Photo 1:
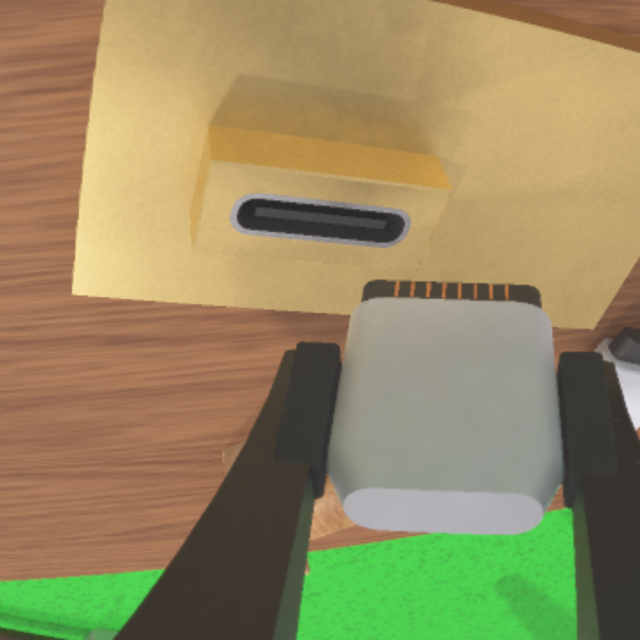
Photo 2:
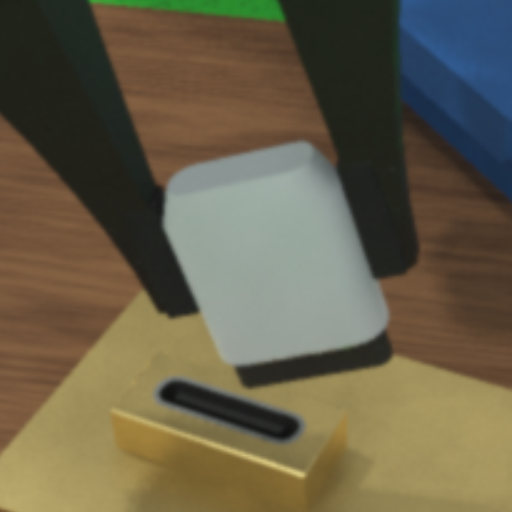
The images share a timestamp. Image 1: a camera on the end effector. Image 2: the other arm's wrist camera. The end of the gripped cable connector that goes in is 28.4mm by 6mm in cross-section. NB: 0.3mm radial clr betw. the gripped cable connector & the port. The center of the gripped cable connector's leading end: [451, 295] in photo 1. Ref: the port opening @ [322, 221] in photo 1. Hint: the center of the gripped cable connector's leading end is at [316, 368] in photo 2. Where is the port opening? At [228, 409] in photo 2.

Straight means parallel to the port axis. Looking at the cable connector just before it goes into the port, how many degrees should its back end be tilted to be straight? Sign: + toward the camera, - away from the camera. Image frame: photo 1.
-8°

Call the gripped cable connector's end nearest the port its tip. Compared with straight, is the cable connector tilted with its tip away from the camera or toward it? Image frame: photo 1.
It's tilted with its tip away from the camera.

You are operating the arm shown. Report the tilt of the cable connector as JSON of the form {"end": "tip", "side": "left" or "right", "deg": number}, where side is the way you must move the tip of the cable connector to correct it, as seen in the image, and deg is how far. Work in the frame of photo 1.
{"end": "tip", "side": "left", "deg": 16}

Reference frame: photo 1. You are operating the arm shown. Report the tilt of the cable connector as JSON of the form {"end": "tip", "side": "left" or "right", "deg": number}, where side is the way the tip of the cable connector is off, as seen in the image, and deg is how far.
{"end": "tip", "side": "right", "deg": 16}

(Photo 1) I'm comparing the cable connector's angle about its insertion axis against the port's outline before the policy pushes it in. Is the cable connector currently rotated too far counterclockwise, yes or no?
Yes.

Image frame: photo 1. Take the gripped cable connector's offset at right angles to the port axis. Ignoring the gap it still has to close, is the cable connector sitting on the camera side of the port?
No

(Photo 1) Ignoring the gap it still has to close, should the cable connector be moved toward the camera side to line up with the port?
Yes

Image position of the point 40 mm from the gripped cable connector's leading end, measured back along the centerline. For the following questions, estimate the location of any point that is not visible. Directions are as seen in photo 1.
[443, 505]

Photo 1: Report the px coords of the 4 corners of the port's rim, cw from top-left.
[241, 196], [408, 215], [396, 244], [233, 228]

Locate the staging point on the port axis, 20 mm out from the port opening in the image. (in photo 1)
[344, 306]

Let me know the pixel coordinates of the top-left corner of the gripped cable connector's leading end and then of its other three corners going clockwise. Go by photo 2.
[245, 370], [394, 344], [391, 365], [239, 391]

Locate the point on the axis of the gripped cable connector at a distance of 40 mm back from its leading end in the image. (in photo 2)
[241, 174]

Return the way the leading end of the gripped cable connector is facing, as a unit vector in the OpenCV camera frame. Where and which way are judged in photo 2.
[0.29, 0.74, 0.60]

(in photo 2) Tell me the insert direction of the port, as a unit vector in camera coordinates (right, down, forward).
[0.01, 0.70, 0.72]

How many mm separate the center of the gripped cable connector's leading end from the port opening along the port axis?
17 mm

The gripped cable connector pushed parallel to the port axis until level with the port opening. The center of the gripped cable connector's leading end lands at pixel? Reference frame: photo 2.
[318, 434]

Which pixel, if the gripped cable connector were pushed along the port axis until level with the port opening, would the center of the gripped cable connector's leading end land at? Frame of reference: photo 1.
[425, 227]
